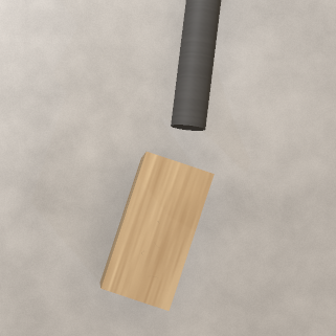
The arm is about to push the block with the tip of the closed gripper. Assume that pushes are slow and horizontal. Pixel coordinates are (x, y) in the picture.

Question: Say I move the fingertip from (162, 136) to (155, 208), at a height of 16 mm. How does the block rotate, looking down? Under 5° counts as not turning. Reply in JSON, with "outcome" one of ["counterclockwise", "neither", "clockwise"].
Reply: {"outcome": "neither"}
